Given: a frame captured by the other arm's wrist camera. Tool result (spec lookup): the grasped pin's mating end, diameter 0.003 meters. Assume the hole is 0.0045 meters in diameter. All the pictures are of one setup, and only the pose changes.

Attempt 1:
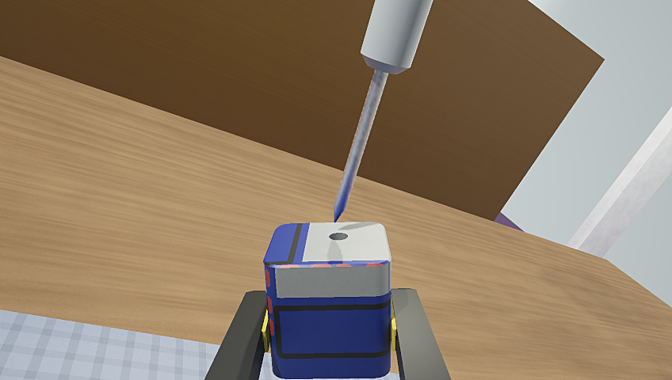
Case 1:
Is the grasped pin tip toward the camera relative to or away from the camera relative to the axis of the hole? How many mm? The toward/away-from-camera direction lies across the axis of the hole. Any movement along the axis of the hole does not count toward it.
away, 3.1 mm

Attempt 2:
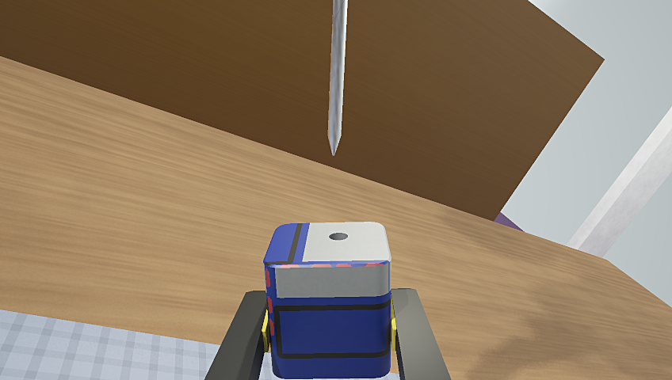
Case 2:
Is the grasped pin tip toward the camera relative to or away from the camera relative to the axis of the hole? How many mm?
away, 1.3 mm

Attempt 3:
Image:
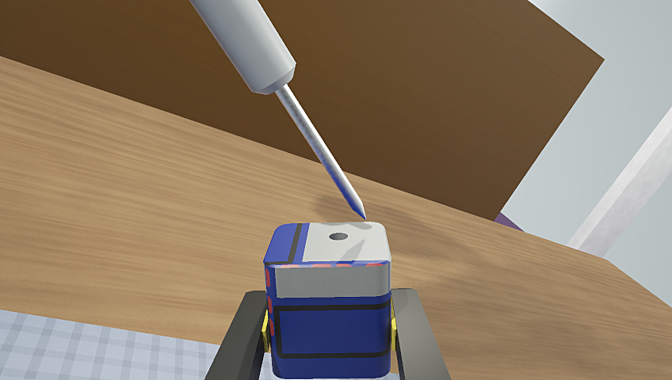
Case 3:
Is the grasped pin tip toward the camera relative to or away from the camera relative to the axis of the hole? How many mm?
away, 3.1 mm
